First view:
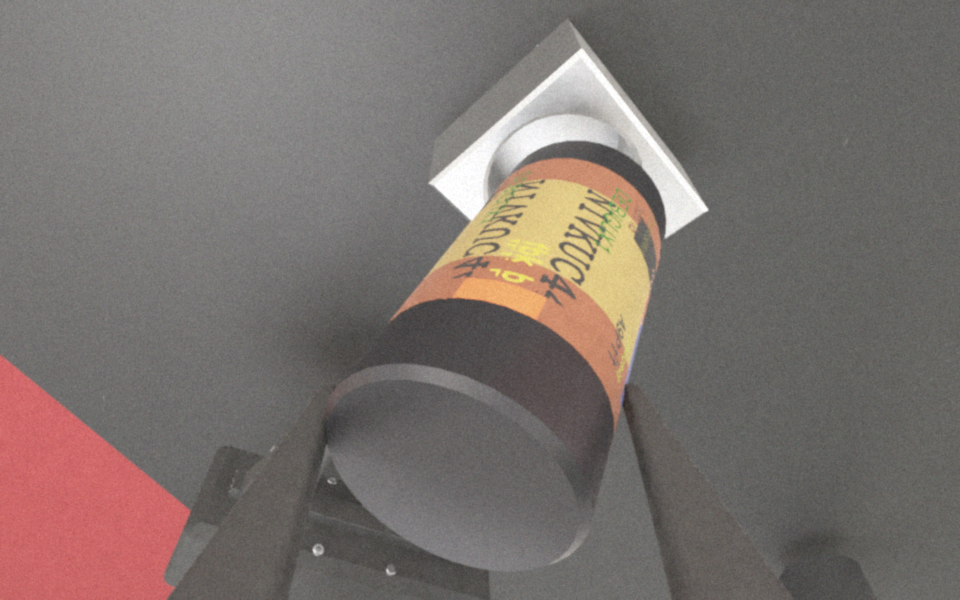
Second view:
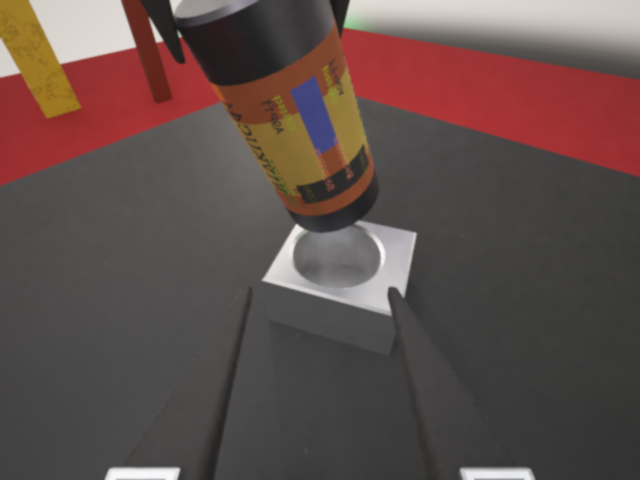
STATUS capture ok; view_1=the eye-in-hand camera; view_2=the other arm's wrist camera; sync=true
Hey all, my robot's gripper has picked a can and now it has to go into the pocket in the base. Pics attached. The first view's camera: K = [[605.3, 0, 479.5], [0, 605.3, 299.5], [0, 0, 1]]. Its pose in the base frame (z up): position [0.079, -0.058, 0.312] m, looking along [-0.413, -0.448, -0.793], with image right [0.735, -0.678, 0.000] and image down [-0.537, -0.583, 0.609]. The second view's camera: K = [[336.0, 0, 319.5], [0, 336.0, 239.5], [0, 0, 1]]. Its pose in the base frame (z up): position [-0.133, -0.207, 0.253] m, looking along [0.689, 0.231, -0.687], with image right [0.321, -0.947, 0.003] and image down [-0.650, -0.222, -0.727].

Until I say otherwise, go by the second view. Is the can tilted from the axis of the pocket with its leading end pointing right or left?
right
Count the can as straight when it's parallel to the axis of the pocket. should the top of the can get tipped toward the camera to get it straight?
no
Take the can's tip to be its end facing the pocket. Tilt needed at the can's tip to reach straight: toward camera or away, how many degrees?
Toward, 10°
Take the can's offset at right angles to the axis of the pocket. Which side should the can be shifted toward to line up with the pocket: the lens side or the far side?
the lens side
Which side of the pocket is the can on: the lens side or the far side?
the far side
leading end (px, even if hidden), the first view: [580, 219]
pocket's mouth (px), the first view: [562, 190]
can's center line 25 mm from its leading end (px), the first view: [562, 254]
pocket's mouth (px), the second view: [336, 251]
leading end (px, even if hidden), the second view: [333, 197]
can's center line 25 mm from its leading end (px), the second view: [320, 168]
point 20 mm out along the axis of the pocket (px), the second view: [338, 229]
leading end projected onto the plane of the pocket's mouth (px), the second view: [331, 242]
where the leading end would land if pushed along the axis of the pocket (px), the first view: [567, 169]
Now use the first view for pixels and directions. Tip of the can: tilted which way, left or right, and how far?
19° to the right
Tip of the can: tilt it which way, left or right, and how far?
19° to the left
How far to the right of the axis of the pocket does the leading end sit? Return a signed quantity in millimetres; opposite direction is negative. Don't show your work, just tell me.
4
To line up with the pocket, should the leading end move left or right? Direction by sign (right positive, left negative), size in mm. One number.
-4
